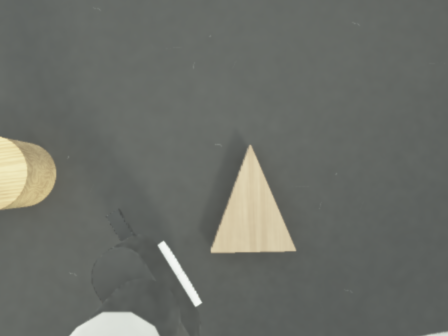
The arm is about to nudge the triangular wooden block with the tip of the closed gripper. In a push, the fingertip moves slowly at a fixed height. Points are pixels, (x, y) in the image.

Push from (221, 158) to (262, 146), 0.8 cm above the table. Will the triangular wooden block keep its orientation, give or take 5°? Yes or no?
No

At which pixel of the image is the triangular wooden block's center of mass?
(251, 214)

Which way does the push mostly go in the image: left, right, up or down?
right
